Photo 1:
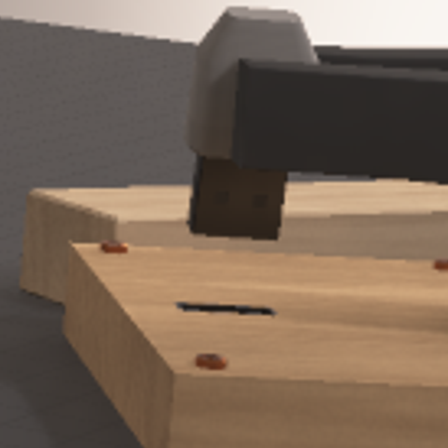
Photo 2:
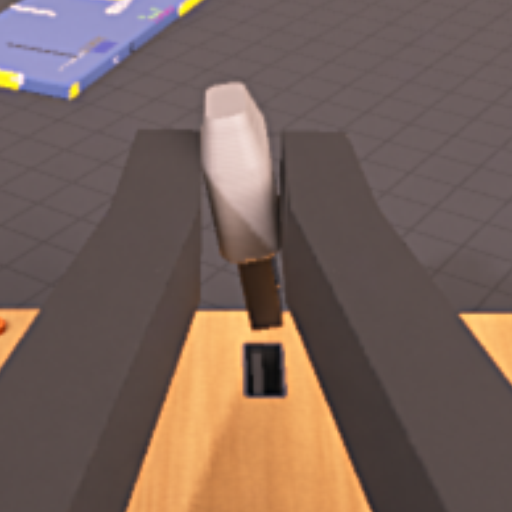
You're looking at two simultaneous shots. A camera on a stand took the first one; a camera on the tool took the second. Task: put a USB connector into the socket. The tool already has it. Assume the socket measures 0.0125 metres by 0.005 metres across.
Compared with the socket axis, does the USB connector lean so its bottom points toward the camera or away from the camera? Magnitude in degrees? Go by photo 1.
11 degrees away

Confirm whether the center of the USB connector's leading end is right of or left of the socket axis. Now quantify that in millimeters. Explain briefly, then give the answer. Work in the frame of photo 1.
Bottom at [232, 232], socket at [225, 309]
Gap along the axis ≈ 10.6 mm
Pushed straight in, it lands at [225, 309]
Its miss has a component of 0.2 px left
Scale that way ≈ 7.4 px/mm
Offset = 0.2 / 7.4 = 0.0 mm
Answer: 0.0 mm

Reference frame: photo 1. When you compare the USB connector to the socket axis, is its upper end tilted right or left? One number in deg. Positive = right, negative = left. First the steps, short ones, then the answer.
Bottom at [232, 232]
30 mm back along its center line: [262, 23]
If it were straight, that would be at [251, 14]
The difference has a component of 12.0 px right
At about 7.52 px/mm, that's 12.0 / 7.52 = 1.6 mm
Its upper end leans asin(1.6 / 30) = 3° that way, so its bottom points left
Answer: 3
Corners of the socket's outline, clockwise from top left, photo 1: [177, 303], [267, 307], [274, 315], [183, 310]
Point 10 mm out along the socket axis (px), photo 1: [232, 237]
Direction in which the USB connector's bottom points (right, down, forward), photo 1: [-0.12, 0.94, 0.33]
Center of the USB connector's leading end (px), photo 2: [266, 305]
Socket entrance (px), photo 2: [264, 369]
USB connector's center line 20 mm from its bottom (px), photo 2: [240, 178]
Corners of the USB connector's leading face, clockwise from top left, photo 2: [248, 284], [280, 279], [284, 328], [250, 333]
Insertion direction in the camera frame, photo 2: [-0.01, 0.89, 0.45]
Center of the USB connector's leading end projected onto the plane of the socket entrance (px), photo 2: [263, 369]
